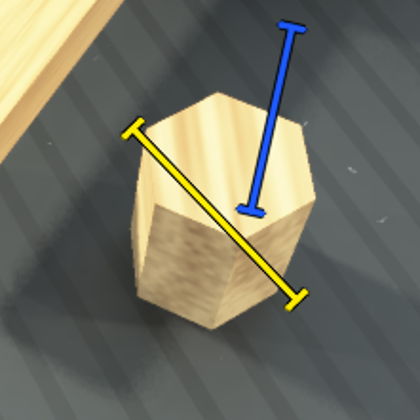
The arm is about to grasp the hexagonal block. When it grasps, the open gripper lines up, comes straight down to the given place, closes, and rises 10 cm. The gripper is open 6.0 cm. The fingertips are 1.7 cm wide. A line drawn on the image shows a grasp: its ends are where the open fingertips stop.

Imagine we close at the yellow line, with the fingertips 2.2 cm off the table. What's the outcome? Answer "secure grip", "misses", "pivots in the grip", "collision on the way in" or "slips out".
secure grip
